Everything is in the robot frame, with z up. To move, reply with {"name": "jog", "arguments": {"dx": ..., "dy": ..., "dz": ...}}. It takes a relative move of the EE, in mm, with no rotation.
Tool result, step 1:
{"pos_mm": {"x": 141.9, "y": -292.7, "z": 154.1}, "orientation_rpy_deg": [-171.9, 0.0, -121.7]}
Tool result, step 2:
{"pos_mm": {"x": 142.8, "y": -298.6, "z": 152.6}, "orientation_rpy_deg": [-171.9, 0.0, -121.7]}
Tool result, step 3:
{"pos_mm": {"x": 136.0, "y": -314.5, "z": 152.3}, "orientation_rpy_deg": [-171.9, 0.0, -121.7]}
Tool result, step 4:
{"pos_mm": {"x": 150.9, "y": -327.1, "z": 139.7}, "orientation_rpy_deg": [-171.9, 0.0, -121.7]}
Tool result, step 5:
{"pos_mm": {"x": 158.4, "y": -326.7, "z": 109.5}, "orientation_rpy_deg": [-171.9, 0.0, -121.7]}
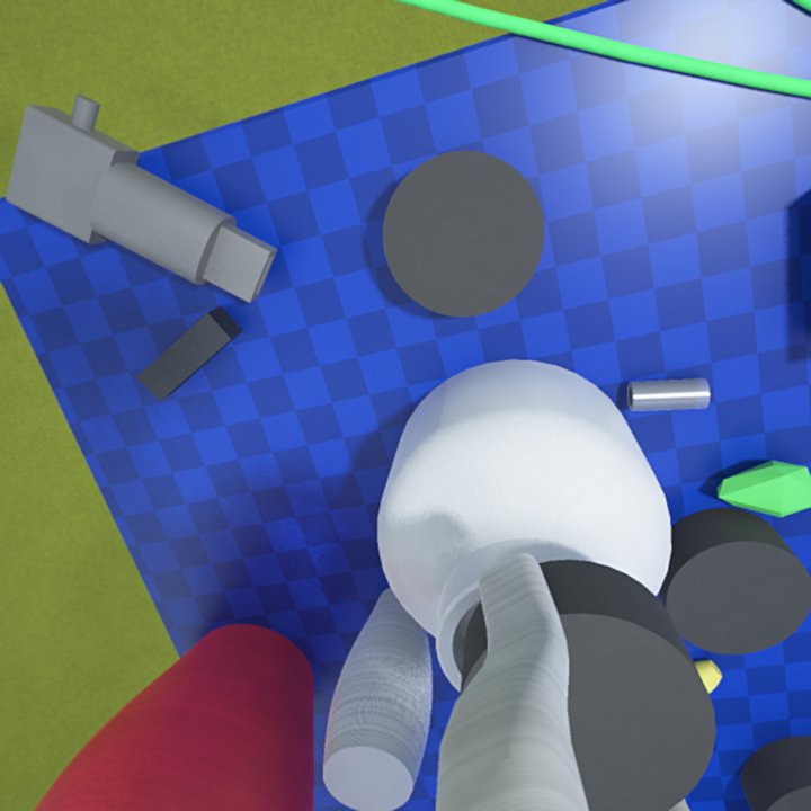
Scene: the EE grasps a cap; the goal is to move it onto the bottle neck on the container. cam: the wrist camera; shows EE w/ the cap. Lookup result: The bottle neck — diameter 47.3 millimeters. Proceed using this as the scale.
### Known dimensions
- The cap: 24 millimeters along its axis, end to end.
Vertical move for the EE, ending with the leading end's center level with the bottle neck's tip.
{"name": "jog", "arguments": {"dx": 0.0, "dy": 0.0, "dz": -5.8}}
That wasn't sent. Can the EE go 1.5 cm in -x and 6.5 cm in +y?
{"name": "jog", "arguments": {"dx": -15.0, "dy": 65.0, "dz": 0.0}}
